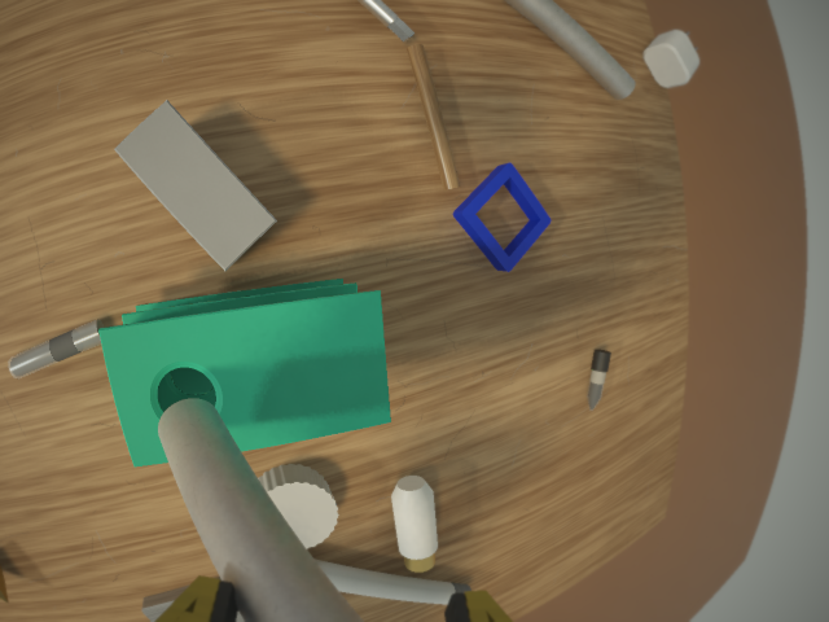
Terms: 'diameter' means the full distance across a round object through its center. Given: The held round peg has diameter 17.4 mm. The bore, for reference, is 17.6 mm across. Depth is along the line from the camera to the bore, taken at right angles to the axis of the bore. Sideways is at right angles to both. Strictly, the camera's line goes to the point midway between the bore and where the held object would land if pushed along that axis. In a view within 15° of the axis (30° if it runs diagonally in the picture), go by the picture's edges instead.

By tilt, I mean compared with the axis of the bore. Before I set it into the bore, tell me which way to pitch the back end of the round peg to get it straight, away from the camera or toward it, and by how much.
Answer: Toward the camera by 8°

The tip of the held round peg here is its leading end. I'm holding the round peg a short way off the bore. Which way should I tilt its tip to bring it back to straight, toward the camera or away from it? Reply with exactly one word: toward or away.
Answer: away

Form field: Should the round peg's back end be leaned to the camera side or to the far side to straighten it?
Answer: The back end should be leaned 8° to the camera side.

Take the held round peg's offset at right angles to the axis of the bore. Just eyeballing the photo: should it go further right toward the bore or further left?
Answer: It should go further left.

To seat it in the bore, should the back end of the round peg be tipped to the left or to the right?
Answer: left

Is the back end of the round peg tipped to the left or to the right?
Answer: right

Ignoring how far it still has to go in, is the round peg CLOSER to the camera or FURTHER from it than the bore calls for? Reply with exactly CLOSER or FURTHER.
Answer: FURTHER

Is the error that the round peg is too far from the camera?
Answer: Yes
